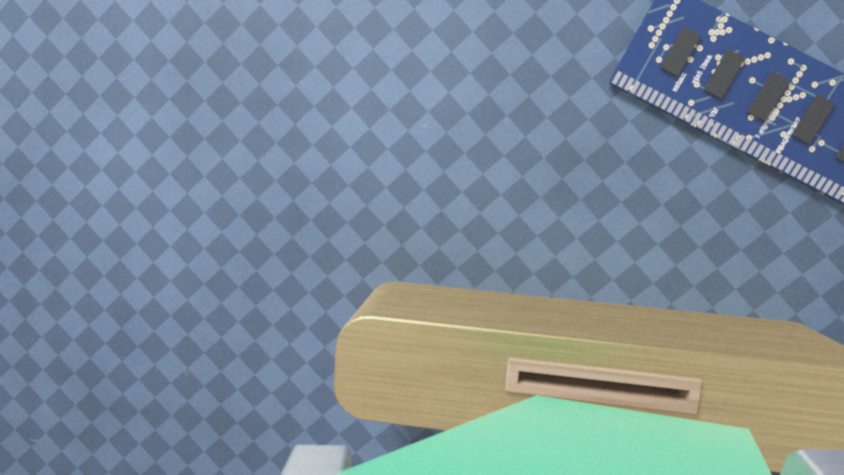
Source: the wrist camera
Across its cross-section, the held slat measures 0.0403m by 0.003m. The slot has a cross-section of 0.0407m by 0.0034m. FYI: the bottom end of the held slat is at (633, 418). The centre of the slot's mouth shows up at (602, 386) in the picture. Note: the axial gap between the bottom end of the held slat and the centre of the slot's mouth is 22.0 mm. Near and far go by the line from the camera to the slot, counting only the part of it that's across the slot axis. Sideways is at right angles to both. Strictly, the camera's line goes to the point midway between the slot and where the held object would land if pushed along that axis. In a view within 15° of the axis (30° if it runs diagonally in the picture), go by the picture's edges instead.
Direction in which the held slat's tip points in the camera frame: [0.44, 0.15, 0.88]
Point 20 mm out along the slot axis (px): (622, 425)
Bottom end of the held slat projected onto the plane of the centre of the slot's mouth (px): (609, 377)
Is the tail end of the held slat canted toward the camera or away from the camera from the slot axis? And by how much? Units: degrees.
Toward, 24°
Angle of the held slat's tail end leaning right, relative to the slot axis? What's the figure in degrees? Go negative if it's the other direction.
-10
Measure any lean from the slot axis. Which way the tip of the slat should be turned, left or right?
It should be turned to the left.
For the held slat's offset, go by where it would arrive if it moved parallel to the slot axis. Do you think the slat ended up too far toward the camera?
Yes
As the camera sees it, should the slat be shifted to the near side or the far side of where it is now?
the far side
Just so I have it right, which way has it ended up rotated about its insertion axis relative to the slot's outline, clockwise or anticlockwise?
Anticlockwise
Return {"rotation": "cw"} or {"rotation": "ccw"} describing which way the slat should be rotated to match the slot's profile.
{"rotation": "cw"}
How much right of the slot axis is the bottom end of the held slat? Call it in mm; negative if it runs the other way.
2.8
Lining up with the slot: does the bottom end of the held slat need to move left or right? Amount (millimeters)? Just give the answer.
Left, 2.8 mm
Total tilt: 26°
